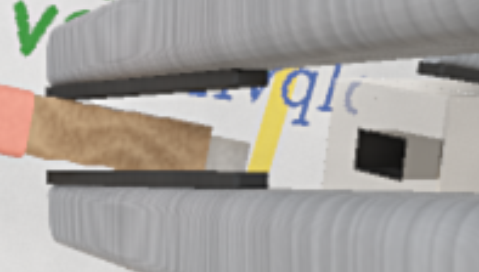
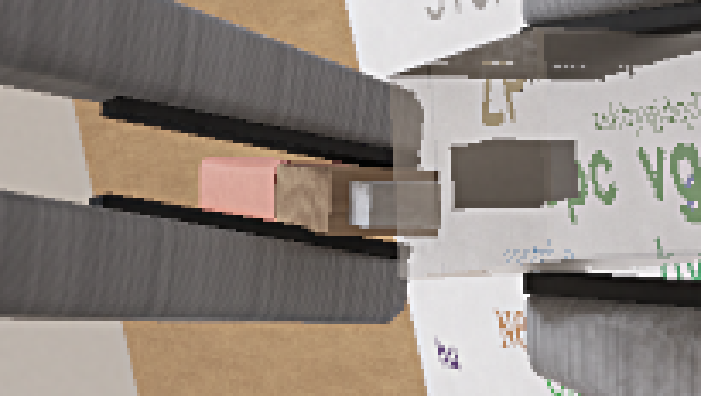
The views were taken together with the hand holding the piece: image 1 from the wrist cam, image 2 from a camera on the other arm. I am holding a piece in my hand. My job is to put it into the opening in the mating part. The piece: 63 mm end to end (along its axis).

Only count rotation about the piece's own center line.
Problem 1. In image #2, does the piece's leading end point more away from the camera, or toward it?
Toward
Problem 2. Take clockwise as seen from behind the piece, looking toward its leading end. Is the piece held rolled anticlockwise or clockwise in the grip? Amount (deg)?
Clockwise, 7°
